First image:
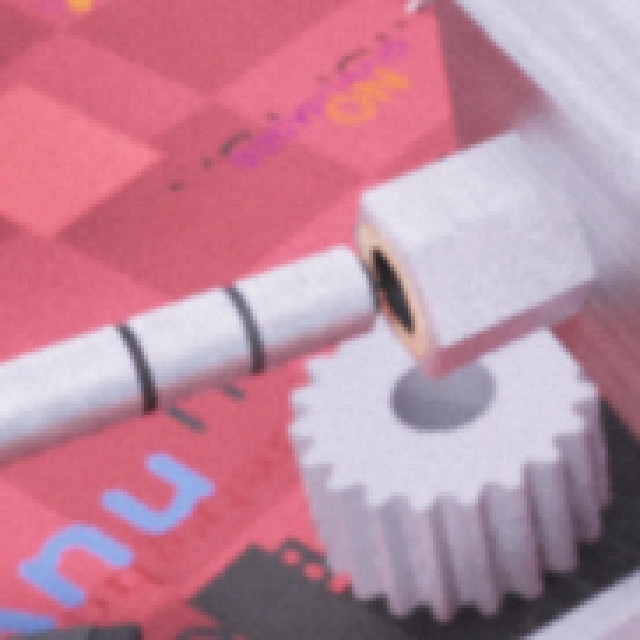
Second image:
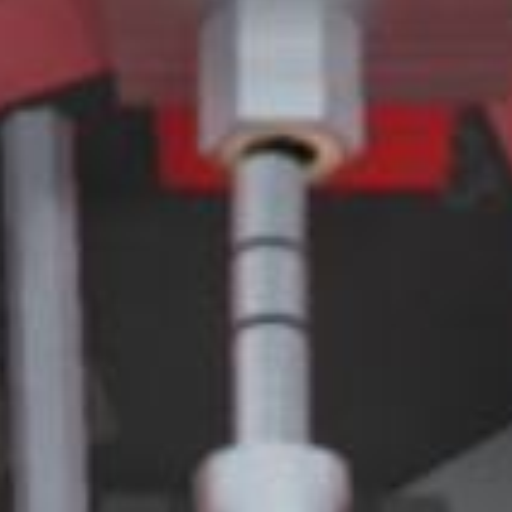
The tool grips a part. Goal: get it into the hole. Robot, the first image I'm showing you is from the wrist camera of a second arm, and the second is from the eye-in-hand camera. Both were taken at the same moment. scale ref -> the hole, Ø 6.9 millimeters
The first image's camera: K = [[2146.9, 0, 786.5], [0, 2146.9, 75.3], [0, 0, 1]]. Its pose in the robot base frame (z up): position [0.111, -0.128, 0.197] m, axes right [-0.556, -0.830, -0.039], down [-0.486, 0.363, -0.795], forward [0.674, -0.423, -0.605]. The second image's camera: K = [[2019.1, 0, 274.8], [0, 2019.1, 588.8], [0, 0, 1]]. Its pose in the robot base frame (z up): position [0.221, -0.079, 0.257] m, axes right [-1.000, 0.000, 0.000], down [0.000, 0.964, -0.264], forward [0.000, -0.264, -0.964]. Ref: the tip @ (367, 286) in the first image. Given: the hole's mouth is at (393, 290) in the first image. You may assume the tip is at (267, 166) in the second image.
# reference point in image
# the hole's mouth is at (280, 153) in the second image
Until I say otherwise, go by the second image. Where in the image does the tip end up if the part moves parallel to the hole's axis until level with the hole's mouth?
(267, 152)
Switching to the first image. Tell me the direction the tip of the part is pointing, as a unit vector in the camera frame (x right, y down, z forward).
[0.82, -0.28, 0.50]
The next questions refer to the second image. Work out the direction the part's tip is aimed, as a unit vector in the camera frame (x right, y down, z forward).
[-0.02, -0.93, 0.37]
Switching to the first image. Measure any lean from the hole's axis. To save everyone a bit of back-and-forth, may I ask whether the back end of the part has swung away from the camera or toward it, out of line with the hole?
Toward
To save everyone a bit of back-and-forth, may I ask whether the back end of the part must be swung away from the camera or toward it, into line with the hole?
Away
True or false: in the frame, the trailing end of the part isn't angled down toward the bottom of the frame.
True
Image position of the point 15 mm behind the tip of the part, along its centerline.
(161, 359)
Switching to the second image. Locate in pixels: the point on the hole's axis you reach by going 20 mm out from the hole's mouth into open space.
(280, 365)
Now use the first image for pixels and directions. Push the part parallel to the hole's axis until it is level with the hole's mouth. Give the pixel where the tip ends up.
(385, 277)
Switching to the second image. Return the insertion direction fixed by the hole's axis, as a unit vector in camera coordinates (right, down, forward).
[0.00, -0.96, 0.26]
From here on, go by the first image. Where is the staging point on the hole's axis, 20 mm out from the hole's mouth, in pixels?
(119, 412)
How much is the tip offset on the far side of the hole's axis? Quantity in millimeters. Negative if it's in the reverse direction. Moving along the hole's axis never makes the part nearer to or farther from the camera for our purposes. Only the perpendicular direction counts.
0.6
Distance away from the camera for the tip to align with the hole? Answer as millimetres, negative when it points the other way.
-0.6
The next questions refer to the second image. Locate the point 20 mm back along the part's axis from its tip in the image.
(270, 368)
